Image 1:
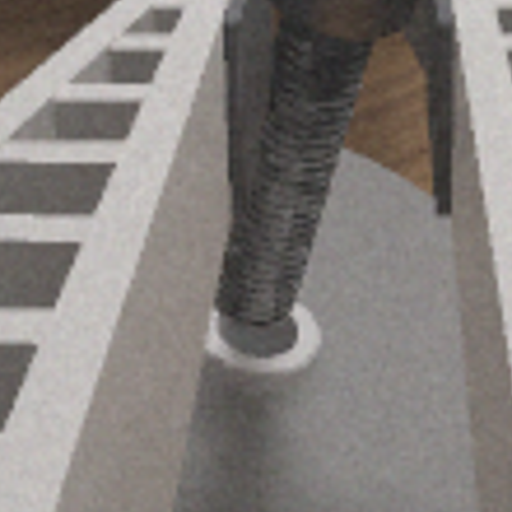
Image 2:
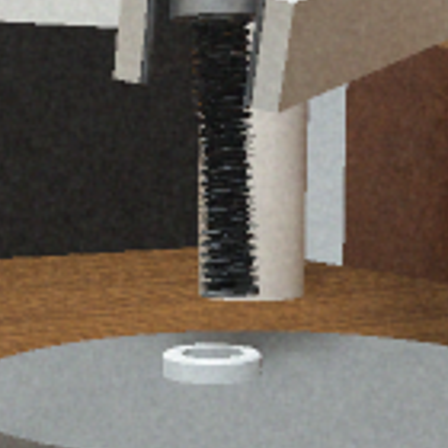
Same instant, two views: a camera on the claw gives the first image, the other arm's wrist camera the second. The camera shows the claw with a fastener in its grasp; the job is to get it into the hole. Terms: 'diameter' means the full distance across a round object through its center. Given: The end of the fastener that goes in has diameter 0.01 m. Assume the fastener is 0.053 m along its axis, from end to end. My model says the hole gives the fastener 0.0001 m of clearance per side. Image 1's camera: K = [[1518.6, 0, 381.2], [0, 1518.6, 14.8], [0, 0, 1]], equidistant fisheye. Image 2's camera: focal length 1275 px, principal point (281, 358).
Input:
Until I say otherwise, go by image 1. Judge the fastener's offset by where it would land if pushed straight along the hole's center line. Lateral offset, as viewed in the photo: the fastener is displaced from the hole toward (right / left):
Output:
Left
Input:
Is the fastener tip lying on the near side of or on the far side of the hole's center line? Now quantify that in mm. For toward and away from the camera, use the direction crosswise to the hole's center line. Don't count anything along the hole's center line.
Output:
Near side, 5 mm
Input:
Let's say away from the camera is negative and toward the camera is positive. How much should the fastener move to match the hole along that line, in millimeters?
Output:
-5 mm
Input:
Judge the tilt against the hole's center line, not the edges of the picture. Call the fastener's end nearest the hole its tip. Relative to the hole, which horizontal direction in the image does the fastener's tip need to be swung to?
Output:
Right
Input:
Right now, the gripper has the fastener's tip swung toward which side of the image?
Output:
Left
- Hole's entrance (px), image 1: (257, 328)
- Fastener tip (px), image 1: (251, 301)
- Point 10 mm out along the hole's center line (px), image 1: (269, 266)
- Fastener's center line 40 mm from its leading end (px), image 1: (329, 19)
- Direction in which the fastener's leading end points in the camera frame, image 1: [-0.25, 0.81, 0.53]
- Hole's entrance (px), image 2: (212, 352)
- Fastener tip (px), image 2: (230, 295)
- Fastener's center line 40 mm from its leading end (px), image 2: (220, 40)
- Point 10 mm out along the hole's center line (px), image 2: (212, 290)
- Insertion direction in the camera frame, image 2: [-0.01, 0.98, 0.19]
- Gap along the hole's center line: 9 mm
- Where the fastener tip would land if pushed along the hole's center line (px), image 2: (230, 347)
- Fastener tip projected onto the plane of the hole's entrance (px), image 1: (241, 353)
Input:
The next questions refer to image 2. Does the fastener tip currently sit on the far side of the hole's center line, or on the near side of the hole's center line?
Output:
Far side
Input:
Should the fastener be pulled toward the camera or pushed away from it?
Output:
pulled
